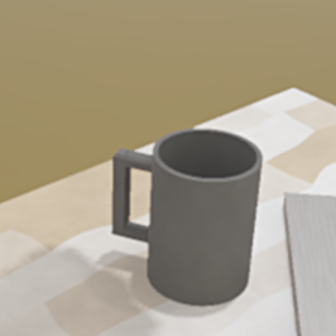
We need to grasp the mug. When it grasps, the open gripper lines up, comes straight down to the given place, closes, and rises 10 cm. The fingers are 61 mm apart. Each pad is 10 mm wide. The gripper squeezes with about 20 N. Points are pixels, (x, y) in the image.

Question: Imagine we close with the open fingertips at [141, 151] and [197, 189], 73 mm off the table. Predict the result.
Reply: It's held firmly, and lifts cleanly.
